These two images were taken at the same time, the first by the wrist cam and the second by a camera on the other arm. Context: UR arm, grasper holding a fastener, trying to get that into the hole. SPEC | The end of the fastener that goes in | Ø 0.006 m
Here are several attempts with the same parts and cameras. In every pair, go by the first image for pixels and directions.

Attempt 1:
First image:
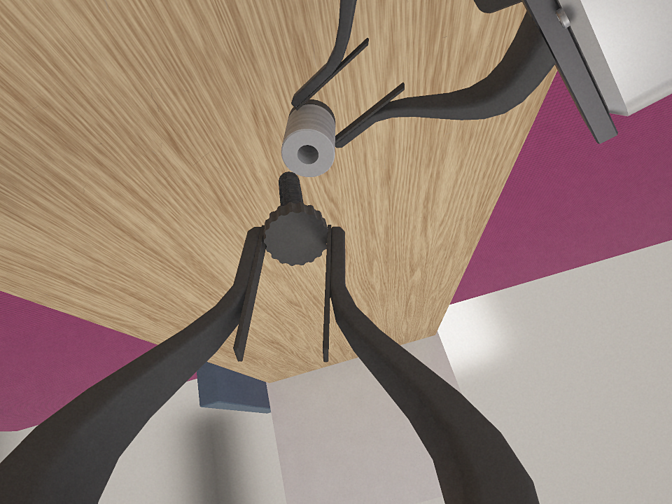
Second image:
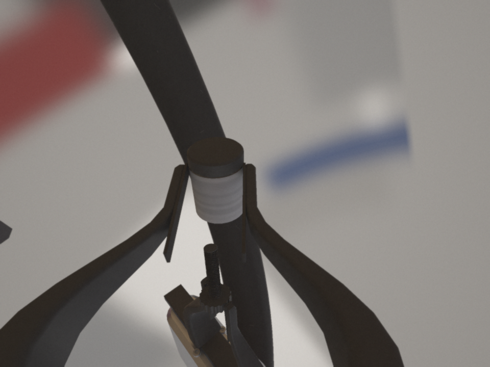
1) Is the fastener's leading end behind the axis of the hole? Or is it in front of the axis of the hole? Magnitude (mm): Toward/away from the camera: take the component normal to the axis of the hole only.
3 mm in front
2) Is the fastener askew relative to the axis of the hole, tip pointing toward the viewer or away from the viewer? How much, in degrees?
9.5° away
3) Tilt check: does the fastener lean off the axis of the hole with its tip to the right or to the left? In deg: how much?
8.0° left
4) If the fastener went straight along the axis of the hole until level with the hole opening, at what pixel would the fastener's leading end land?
[295, 143]
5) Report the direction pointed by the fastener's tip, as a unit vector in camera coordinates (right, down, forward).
[-0.15, -0.59, 0.80]

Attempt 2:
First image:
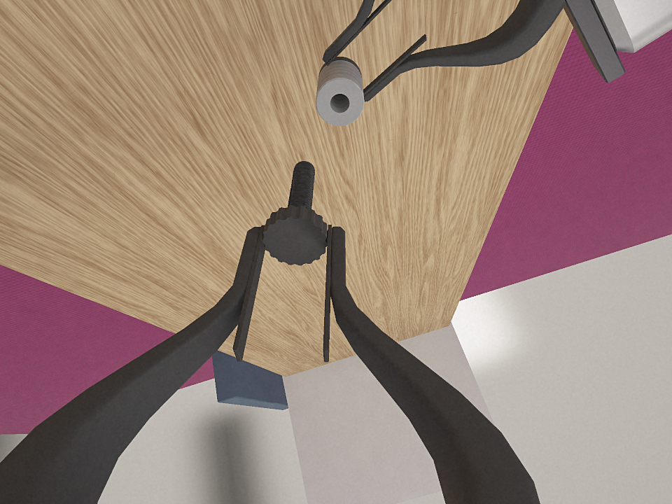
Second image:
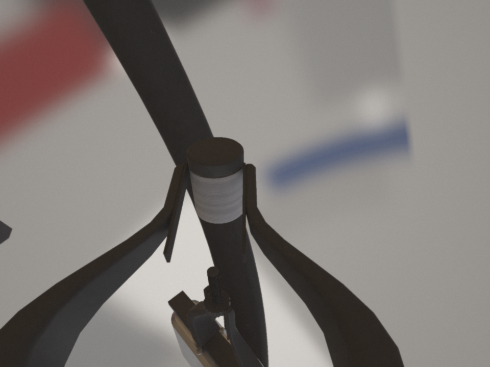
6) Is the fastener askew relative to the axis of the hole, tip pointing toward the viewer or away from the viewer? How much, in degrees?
0.0°
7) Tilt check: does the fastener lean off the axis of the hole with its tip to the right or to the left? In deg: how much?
0.0°
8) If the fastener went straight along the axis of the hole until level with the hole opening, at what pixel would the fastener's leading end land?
[313, 101]
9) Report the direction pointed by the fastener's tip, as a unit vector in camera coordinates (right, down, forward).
[0.02, -0.70, 0.72]

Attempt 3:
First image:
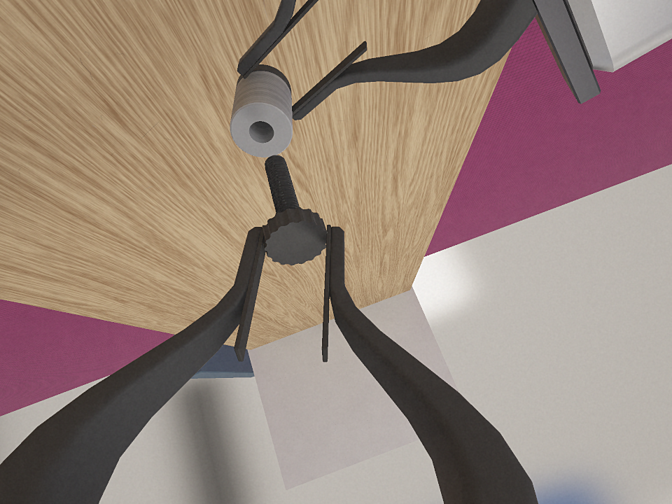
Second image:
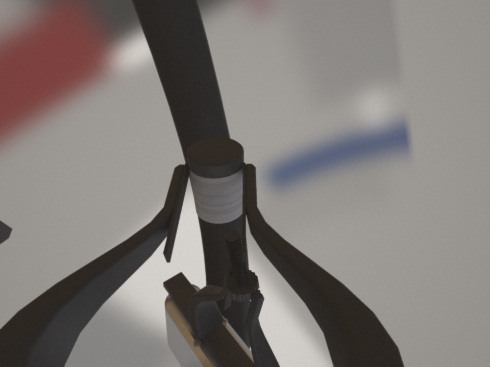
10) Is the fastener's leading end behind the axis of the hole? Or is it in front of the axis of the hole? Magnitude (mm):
1 mm behind
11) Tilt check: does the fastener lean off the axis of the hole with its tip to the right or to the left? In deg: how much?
10.0° left
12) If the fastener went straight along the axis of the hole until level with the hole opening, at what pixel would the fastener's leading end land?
[275, 136]
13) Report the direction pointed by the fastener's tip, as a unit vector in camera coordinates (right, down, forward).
[-0.26, -0.74, 0.62]

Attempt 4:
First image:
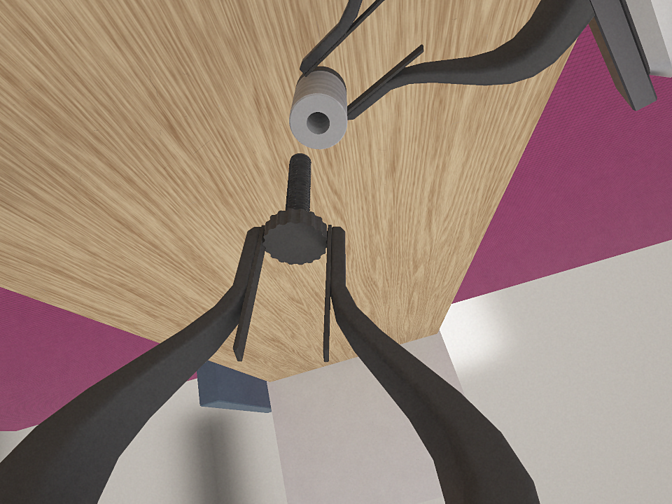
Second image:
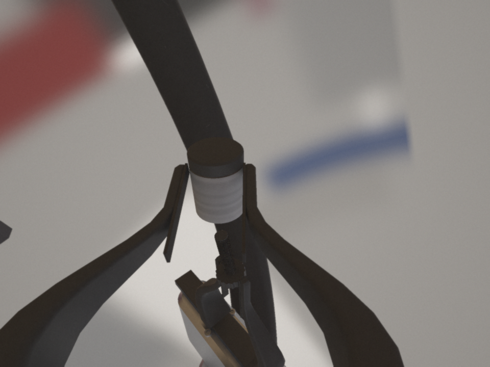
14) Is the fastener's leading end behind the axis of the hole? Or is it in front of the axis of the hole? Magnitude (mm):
2 mm behind
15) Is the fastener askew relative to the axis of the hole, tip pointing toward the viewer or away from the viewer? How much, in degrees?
5.8° toward
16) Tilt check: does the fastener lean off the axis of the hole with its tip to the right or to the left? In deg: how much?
2.9° left
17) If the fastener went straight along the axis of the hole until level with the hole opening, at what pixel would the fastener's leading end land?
[305, 128]
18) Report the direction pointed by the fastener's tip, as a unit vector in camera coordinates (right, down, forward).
[-0.02, -0.77, 0.64]

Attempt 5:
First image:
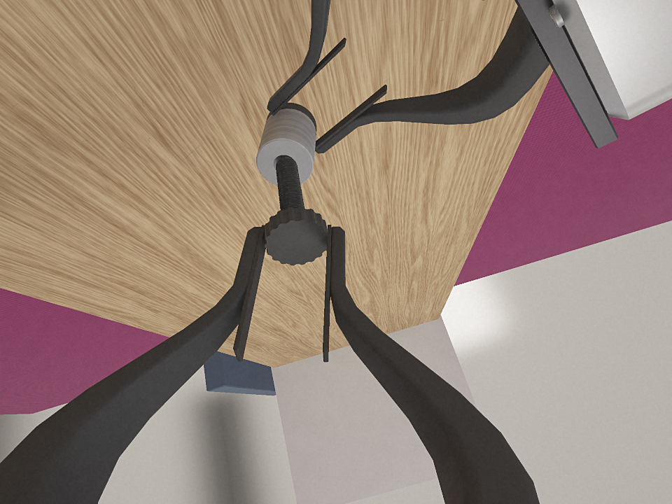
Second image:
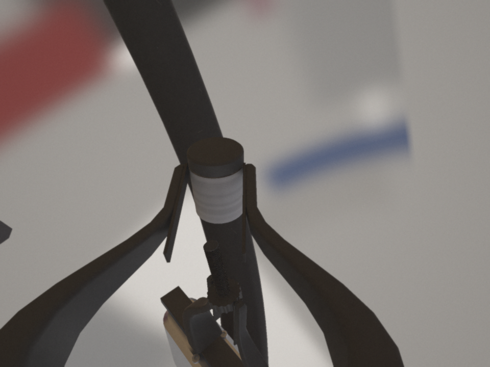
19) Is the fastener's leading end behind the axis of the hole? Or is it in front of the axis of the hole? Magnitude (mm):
8 mm in front
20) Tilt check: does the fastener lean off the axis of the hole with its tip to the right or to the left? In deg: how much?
10.2° left
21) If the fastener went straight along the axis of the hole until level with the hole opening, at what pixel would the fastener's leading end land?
[290, 142]
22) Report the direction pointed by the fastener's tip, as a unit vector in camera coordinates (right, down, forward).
[-0.16, -0.73, 0.67]
